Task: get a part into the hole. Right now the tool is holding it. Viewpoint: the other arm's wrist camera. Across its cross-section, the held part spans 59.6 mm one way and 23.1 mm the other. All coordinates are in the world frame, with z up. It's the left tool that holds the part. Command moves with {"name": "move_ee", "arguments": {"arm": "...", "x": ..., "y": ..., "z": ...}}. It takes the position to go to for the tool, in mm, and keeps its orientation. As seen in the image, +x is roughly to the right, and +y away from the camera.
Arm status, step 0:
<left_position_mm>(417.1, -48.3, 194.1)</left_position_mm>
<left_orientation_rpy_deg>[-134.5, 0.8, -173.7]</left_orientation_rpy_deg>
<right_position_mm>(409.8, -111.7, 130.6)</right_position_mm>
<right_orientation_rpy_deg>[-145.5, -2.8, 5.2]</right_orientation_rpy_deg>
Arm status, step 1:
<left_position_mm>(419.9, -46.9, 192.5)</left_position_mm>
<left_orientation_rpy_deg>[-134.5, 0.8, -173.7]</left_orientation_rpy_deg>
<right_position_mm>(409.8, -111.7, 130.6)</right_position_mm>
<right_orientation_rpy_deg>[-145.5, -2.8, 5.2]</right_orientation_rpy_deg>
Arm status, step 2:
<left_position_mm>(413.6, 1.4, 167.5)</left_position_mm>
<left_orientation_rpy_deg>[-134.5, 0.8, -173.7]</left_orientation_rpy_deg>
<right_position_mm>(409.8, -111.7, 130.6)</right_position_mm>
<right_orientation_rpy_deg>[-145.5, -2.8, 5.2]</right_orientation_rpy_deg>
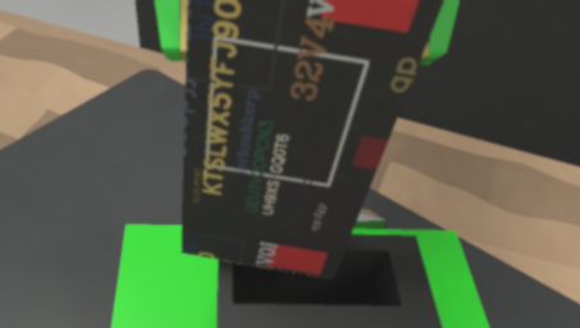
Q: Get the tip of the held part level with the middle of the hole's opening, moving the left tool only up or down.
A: {"name": "move_ee", "arguments": {"arm": "left", "x": 413.6, "y": 1.4, "z": 165.5}}
